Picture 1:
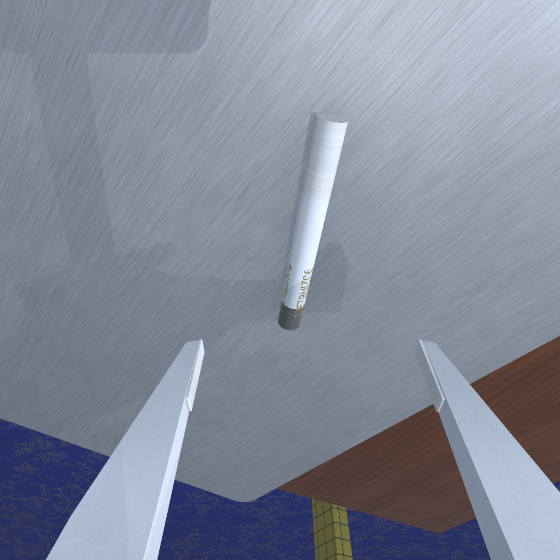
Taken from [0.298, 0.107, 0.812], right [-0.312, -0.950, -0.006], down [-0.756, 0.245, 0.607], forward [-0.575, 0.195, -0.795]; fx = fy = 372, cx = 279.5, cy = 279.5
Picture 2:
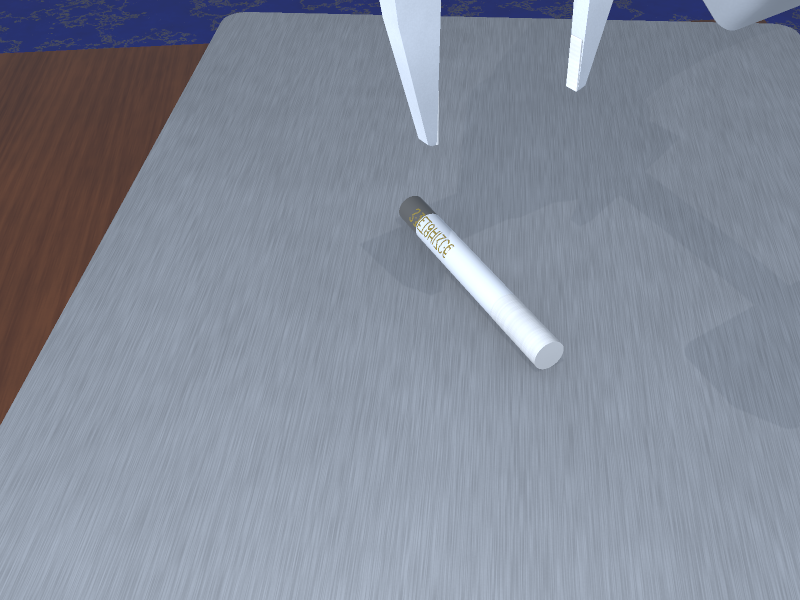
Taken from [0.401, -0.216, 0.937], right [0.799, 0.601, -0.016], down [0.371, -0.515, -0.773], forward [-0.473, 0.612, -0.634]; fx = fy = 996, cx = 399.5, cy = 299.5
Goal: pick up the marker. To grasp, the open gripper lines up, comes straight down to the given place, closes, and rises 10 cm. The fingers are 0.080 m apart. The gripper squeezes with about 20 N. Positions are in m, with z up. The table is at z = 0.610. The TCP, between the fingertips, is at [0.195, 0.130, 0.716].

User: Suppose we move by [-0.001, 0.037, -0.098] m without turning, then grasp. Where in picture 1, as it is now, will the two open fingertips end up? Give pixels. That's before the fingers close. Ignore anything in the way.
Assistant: [176, 238] and [308, 238]

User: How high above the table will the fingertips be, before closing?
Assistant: 0.008 m

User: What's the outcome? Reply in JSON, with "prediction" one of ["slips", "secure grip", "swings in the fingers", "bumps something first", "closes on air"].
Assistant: {"prediction": "bumps something first"}
